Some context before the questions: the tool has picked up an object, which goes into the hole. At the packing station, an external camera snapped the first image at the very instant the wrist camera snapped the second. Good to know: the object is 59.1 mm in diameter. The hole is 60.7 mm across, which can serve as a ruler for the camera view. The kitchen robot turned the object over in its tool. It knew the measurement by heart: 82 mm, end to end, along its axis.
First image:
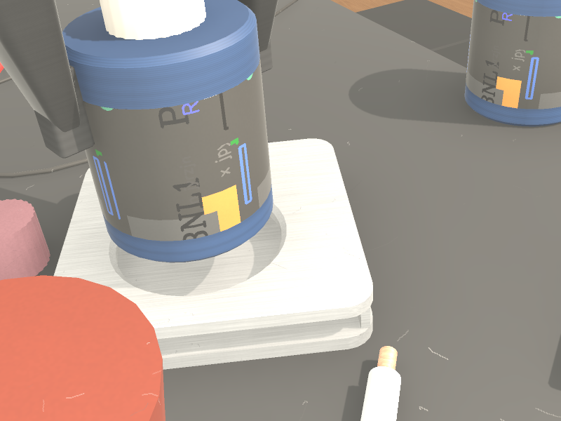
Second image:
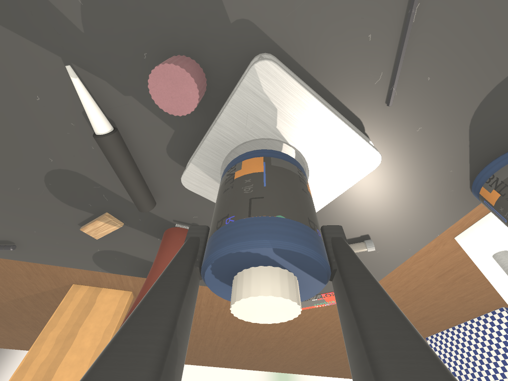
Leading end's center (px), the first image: (191, 212)
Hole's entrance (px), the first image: (198, 234)
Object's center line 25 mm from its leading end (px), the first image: (180, 152)
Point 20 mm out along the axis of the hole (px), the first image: (189, 189)
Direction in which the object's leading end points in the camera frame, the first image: [0.07, 0.82, 0.57]
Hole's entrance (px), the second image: (264, 178)
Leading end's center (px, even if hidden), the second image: (263, 184)
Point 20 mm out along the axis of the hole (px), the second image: (264, 196)
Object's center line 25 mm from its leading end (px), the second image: (264, 210)
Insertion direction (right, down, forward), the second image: [0.03, -0.65, 0.76]
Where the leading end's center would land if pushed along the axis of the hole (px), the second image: (263, 176)
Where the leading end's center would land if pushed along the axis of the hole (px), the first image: (195, 233)

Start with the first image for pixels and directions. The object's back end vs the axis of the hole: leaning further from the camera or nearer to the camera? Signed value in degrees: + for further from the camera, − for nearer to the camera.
0

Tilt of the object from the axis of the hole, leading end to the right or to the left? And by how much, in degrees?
0°

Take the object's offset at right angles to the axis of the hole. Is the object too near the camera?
No

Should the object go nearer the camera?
Yes
